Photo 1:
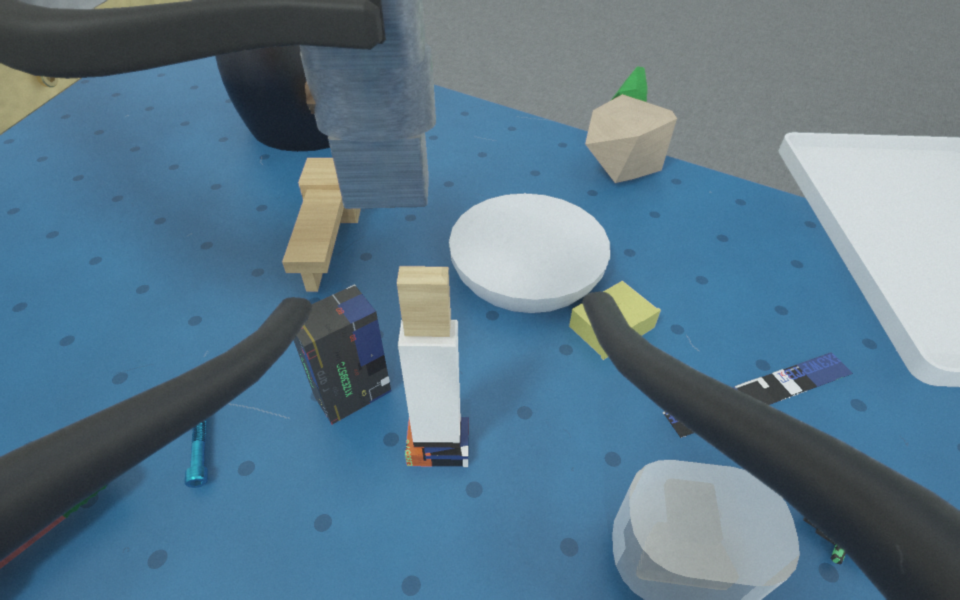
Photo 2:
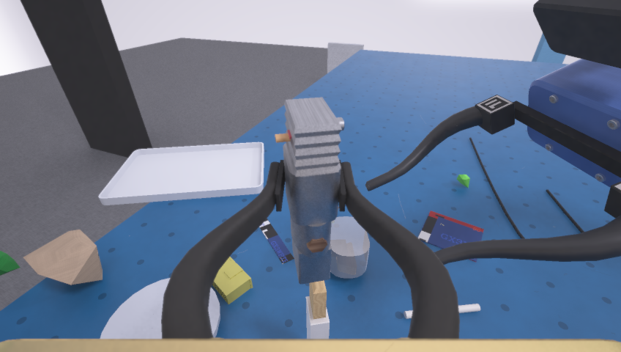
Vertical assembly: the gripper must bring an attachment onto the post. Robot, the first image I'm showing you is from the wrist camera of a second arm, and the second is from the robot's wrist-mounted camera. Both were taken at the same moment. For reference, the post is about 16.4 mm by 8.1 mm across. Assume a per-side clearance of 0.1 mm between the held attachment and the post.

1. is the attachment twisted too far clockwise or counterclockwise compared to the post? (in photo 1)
counterclockwise

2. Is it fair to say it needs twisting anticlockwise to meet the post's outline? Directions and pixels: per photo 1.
No

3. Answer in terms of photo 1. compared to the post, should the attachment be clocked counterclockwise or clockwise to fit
clockwise

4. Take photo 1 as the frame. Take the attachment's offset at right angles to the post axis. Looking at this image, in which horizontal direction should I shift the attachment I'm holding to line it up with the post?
To the right.

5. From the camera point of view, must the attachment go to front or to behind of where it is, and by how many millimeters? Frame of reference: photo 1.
To front, 7.3 mm

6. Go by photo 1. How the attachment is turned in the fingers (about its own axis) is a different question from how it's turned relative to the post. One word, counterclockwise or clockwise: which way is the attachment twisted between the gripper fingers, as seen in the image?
counterclockwise
